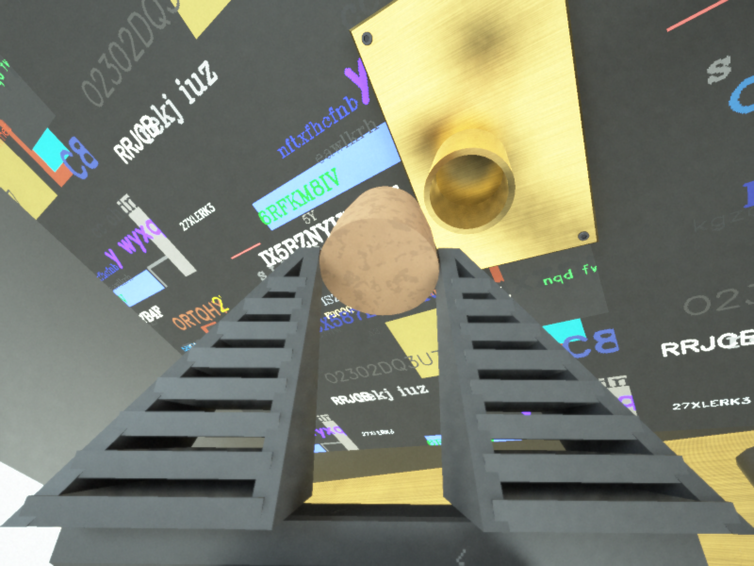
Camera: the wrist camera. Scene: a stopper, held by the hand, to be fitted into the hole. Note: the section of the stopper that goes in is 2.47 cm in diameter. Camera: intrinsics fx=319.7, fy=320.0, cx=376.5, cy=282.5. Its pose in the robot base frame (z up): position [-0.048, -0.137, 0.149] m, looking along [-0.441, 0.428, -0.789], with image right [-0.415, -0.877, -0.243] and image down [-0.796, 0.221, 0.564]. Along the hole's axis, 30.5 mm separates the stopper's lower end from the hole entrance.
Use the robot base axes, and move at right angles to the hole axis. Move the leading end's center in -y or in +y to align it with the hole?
-y
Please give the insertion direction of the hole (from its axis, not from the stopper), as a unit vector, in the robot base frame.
[0.00, 0.00, -1.00]
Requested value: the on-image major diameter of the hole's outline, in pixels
80 px
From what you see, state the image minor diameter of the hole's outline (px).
73 px
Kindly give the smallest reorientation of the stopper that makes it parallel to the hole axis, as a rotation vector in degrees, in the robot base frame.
[-6, 7, 0]
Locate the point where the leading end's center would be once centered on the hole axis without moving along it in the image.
(465, 234)
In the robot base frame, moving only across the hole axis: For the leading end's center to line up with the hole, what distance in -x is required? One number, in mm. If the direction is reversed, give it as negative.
10
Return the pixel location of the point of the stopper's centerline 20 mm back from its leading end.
(379, 265)
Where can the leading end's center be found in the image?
(386, 222)
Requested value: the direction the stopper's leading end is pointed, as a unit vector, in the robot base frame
[0.12, 0.10, -0.99]
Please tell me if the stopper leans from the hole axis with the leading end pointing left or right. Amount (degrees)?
left, 8.7°
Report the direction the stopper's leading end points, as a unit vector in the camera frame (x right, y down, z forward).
[0.10, -0.63, 0.77]
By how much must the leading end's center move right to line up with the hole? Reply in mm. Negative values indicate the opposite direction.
21
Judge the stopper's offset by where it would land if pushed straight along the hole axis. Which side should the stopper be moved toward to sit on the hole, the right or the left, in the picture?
right
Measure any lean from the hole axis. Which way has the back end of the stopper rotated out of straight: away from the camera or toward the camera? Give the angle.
Away from the camera, 2.2°
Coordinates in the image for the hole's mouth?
(467, 194)
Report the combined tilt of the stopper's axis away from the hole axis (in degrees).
8.9°
